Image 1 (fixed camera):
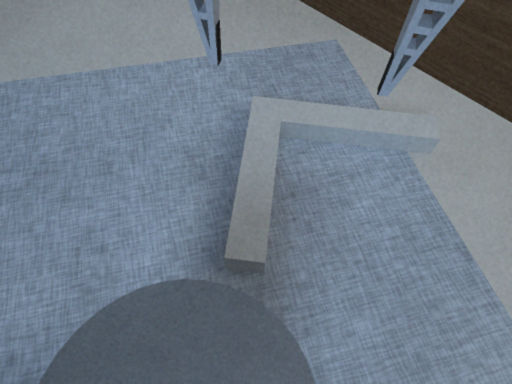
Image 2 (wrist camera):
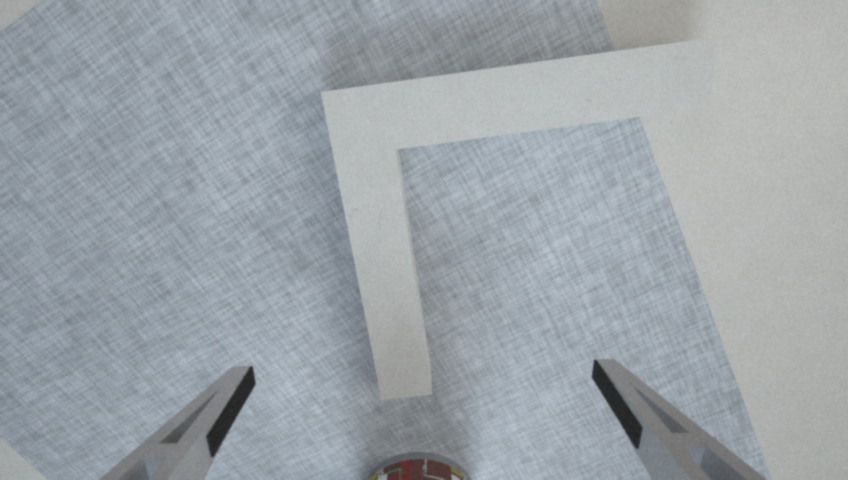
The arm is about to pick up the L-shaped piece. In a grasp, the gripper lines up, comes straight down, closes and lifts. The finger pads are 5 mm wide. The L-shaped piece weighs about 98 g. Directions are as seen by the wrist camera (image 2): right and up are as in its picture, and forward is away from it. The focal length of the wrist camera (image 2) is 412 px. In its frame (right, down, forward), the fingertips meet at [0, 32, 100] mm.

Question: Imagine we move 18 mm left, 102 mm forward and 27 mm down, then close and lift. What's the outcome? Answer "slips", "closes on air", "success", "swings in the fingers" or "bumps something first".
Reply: success
